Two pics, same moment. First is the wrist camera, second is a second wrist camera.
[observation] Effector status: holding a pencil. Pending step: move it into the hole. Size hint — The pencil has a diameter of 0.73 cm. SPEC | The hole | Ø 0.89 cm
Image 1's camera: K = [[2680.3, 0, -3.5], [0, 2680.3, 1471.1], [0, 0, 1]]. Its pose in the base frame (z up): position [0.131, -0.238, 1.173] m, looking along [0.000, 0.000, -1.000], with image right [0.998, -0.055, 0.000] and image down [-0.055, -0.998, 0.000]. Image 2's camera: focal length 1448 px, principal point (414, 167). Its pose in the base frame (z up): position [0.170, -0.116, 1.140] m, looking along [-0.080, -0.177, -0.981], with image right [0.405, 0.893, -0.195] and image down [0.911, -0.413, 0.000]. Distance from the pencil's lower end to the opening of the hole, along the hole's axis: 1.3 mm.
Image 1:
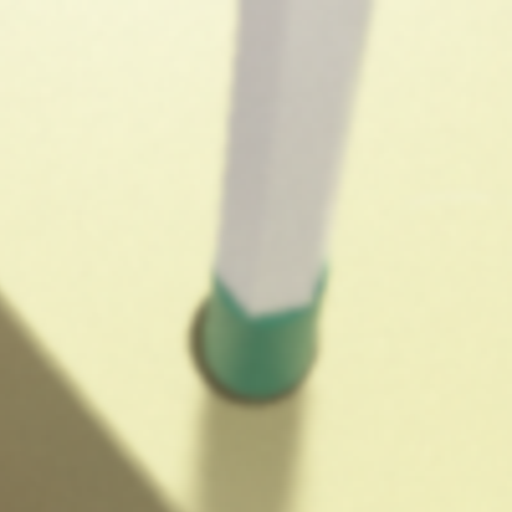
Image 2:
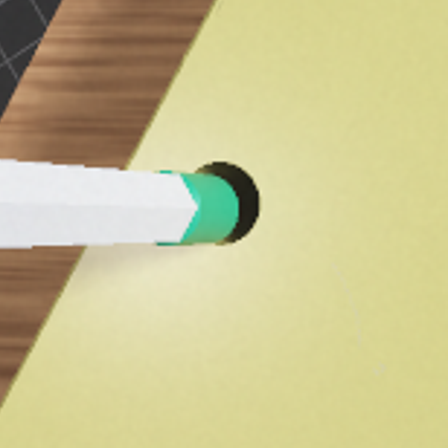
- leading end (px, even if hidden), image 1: (259, 347)
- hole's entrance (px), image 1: (253, 340)
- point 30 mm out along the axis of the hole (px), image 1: (305, 112)
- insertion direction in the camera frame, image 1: [0.00, 0.00, 1.00]
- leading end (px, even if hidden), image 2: (208, 209)
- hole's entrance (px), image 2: (220, 203)
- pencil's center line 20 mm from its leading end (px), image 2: (132, 207)
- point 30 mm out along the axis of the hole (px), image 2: (105, 212)
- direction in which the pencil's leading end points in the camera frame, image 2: [0.21, 0.04, 0.98]
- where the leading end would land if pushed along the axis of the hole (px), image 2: (212, 209)
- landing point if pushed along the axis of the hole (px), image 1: (257, 355)

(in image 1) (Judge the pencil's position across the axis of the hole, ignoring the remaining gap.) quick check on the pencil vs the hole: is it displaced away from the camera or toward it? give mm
toward the camera, 0.9 mm

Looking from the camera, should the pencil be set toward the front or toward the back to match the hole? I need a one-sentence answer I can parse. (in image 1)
It should be set toward the back.
